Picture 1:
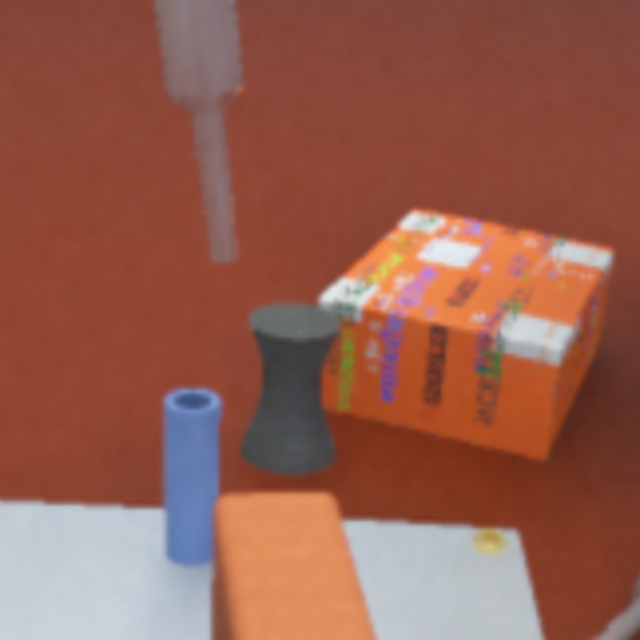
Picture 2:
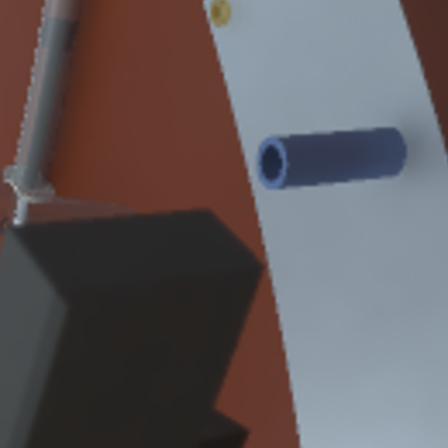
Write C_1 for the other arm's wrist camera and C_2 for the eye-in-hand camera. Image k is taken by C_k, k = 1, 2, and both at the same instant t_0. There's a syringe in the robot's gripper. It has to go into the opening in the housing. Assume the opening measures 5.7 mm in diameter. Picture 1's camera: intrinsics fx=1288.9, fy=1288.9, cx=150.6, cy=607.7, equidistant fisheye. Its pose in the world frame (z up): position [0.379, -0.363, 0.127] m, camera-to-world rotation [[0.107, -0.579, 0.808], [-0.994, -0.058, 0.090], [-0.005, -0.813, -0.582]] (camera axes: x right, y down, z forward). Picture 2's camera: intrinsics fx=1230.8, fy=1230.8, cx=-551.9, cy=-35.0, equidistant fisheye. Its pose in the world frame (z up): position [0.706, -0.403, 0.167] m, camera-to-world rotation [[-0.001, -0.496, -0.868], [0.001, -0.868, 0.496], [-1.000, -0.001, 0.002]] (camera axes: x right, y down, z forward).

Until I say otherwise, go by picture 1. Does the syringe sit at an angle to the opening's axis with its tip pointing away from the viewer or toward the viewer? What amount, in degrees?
toward, 5 degrees
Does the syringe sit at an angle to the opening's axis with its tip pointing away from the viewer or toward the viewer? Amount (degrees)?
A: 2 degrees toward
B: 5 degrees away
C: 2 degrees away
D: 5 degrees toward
D
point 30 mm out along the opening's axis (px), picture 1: [194, 210]
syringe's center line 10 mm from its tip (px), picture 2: [74, 212]
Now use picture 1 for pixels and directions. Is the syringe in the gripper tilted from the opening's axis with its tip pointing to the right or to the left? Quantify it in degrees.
right, 7 degrees
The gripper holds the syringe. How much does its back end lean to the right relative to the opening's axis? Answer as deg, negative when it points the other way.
-7
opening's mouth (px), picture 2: [271, 163]
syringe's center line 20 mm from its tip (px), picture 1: [208, 116]
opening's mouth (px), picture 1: [192, 400]
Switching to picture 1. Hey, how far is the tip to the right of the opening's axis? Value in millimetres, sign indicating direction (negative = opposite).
4
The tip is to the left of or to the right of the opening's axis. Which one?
right
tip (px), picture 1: [224, 259]
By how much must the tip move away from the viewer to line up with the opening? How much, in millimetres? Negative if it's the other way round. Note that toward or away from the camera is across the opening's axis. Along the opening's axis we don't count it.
7
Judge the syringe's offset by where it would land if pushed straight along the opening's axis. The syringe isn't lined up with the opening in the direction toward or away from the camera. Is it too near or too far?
Too near
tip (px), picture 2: [128, 217]
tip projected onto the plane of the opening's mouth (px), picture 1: [220, 421]
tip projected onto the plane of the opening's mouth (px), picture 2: [256, 205]
